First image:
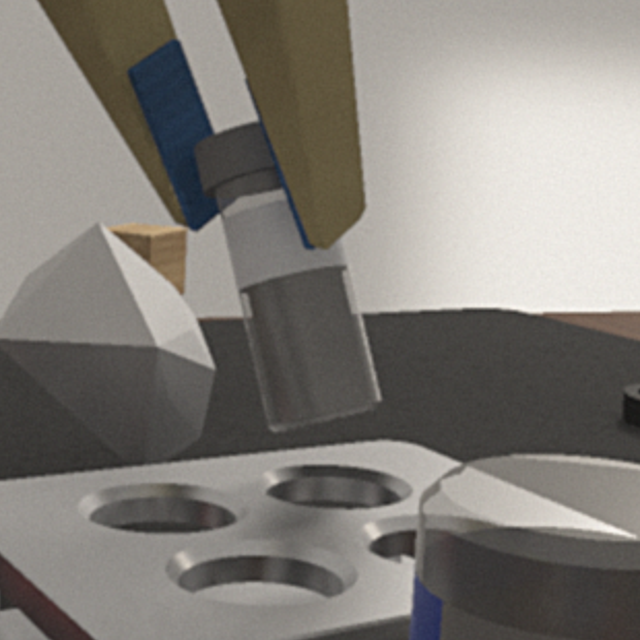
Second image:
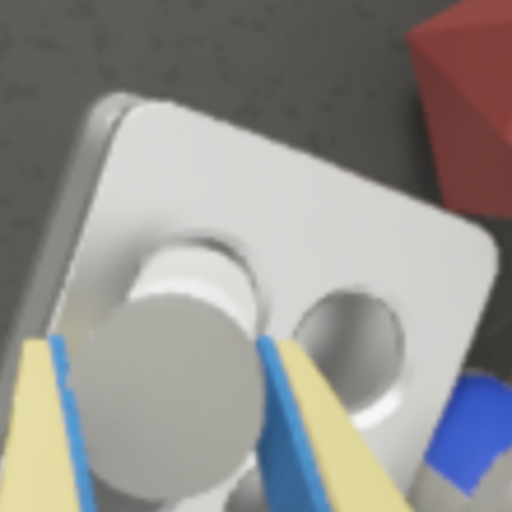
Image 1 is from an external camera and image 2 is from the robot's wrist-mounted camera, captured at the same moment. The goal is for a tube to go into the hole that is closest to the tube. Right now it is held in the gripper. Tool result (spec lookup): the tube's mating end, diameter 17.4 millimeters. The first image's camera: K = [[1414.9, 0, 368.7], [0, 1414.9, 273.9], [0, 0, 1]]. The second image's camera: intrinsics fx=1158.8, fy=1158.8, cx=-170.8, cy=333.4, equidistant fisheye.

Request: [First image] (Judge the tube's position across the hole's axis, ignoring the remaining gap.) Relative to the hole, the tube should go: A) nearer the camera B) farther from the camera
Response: A
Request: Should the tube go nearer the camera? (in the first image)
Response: Yes
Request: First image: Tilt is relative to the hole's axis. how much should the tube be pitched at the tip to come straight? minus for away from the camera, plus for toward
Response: -14°
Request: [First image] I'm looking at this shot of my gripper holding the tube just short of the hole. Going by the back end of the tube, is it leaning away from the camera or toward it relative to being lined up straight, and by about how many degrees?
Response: Away from the camera, 14°
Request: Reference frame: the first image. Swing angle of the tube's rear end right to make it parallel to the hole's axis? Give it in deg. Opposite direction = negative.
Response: 16
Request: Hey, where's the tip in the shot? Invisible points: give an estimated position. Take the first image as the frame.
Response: (326, 420)
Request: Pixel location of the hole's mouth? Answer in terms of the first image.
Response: (334, 485)
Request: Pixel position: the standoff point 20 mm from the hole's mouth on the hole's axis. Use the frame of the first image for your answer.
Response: (341, 353)
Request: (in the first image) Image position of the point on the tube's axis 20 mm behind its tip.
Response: (296, 291)
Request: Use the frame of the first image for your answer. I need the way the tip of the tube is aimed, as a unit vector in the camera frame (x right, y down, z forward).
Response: [0.23, 0.97, -0.10]
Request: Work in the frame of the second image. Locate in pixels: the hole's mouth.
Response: (199, 306)
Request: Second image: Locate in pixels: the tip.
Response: (193, 308)
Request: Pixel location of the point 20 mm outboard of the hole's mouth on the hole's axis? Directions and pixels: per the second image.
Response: (244, 342)
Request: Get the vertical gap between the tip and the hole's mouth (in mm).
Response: 9
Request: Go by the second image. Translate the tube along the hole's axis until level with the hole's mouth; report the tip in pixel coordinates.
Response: (175, 294)
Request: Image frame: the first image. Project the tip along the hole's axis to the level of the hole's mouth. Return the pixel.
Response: (323, 477)
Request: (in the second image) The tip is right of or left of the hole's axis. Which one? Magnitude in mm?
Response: 4 mm left
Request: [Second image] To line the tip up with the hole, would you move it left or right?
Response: right
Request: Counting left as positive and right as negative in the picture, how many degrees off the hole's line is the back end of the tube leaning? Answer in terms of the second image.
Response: 21°
